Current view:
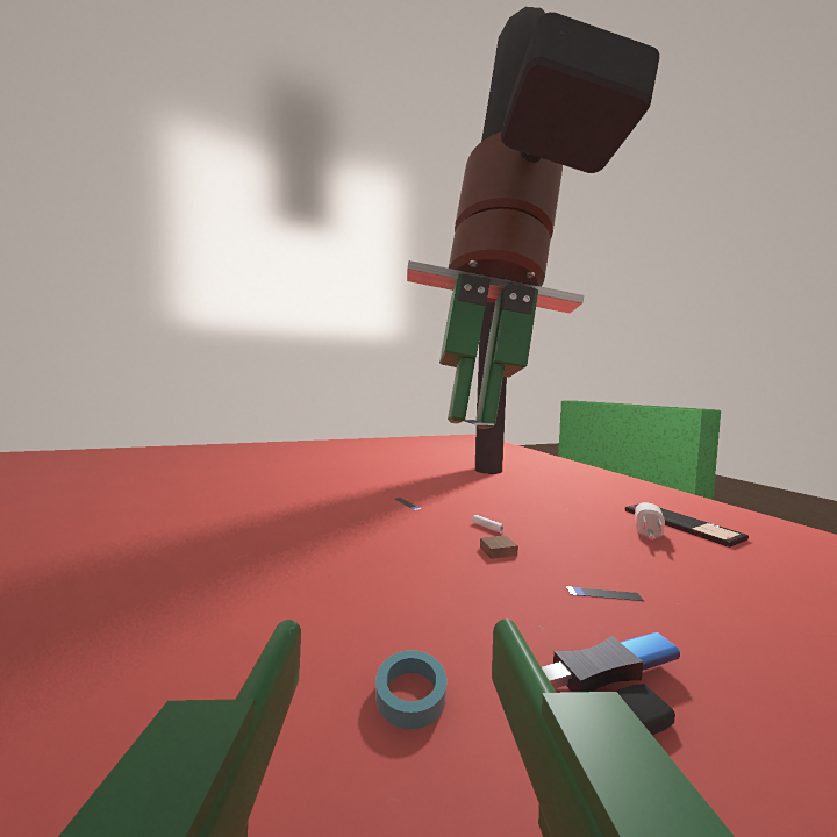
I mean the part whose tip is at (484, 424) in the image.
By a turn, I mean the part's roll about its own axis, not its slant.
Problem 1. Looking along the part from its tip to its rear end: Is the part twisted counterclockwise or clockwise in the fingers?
counterclockwise
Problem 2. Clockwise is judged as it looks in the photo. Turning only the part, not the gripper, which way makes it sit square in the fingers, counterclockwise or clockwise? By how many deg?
clockwise, 9.7°
